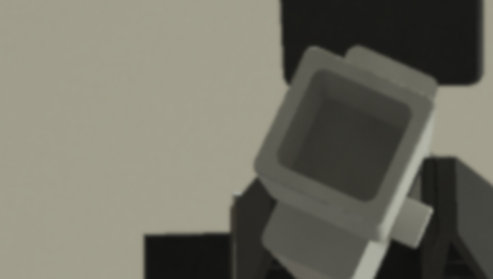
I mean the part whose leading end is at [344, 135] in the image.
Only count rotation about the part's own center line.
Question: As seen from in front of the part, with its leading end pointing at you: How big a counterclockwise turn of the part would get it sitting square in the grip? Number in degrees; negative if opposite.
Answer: 26
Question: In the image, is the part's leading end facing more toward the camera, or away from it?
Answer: toward
